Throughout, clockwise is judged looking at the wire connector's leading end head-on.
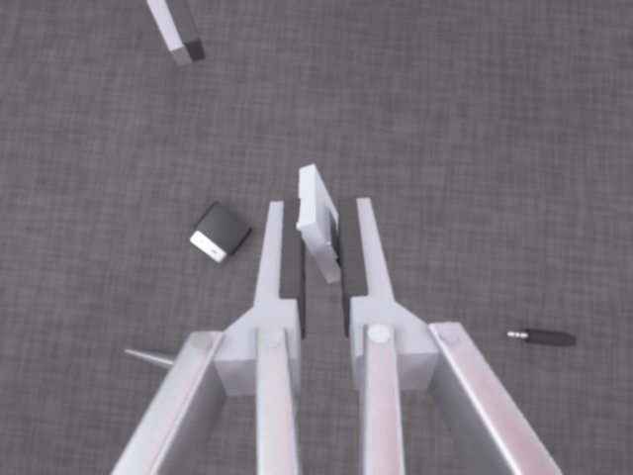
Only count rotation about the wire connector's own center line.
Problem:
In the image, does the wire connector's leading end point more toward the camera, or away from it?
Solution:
Away

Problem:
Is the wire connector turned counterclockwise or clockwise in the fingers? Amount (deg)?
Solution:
Clockwise, 19°

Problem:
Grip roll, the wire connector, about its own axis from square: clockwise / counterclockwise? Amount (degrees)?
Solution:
Clockwise, 19°
